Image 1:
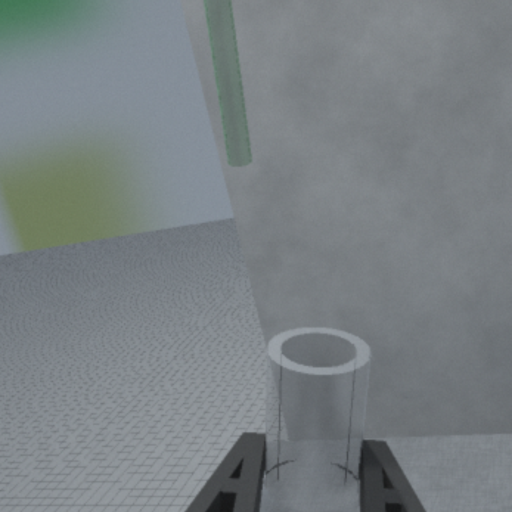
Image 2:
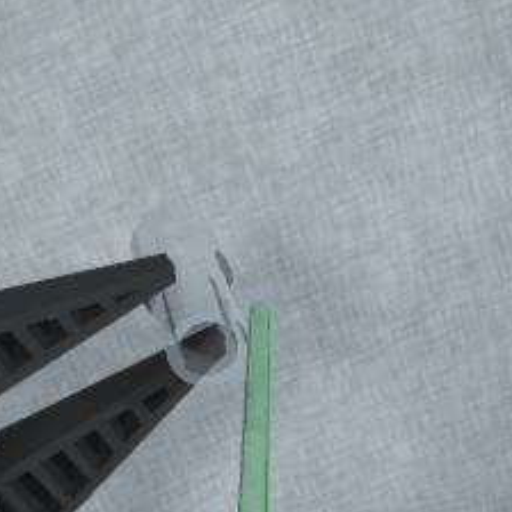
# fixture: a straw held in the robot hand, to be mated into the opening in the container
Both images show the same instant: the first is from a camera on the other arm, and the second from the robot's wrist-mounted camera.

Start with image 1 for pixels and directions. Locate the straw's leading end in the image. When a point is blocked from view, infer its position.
(240, 162)
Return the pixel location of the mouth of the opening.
(318, 349)
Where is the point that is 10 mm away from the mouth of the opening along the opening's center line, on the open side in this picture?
(321, 300)
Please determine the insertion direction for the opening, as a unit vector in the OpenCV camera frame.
[-0.02, 0.88, 0.47]
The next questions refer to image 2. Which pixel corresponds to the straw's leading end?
(260, 312)
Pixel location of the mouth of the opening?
(208, 349)
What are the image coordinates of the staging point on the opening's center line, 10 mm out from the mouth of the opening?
(214, 369)
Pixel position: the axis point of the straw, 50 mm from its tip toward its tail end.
(255, 446)
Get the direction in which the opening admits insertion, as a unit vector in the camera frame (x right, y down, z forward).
[-0.13, -0.58, 0.80]
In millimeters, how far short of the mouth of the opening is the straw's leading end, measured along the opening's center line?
30 mm
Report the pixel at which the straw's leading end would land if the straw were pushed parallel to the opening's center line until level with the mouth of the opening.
(234, 252)
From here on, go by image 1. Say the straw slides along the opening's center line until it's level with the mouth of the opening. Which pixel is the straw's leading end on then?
(240, 307)
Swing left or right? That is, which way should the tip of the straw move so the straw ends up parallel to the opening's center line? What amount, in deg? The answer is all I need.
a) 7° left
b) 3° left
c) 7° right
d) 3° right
a
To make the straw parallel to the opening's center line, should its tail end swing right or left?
right
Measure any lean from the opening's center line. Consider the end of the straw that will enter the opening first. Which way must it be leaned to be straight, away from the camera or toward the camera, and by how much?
Toward the camera, 10°
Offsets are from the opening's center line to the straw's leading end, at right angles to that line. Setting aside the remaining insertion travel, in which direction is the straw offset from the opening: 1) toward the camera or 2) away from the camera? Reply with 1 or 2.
2
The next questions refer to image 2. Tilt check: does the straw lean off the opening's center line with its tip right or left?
right
